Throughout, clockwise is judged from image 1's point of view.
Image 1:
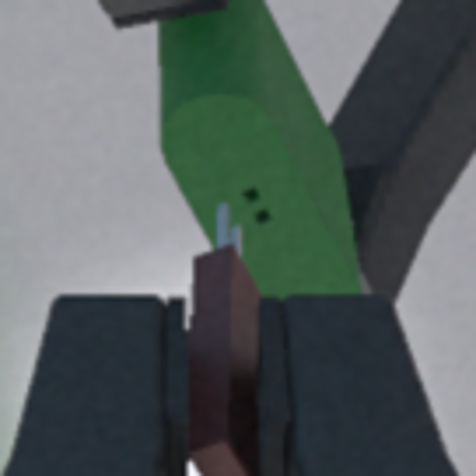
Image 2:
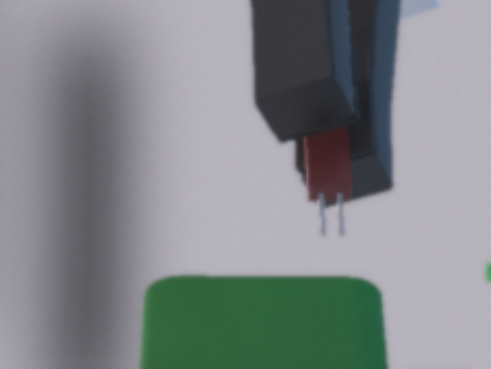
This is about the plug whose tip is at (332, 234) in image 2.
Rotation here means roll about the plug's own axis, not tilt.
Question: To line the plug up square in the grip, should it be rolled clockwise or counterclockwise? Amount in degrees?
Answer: Clockwise, 25.2°
